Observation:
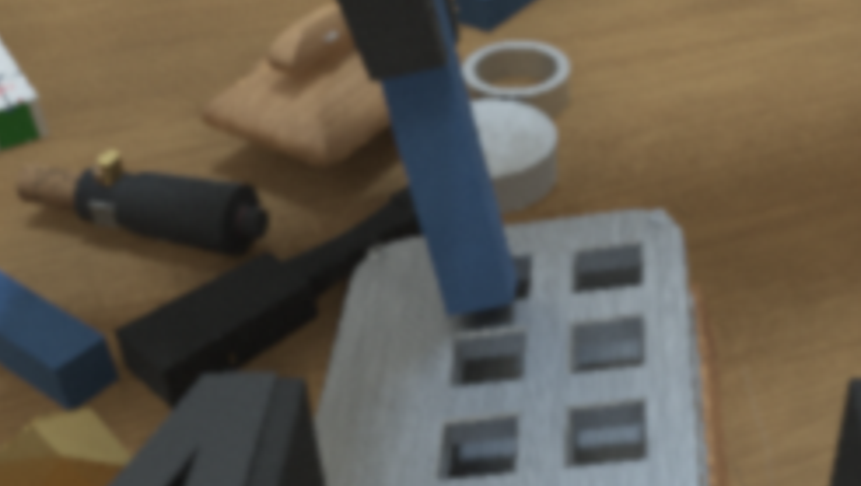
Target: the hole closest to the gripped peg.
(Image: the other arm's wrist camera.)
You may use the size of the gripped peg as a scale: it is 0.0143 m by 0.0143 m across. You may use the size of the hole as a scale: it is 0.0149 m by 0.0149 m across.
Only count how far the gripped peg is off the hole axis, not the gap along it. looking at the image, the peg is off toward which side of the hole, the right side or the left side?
the left side
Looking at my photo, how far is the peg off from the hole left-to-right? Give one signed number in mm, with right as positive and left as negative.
-4.0 mm
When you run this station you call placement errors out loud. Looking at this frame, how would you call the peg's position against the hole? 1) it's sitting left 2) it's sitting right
1
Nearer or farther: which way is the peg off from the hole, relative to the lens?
Nearer
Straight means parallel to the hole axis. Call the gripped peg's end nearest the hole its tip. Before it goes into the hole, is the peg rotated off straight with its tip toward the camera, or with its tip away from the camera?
It's rotated with its tip toward the camera.
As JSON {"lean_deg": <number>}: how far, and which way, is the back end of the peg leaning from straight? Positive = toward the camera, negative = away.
{"lean_deg": -17.3}
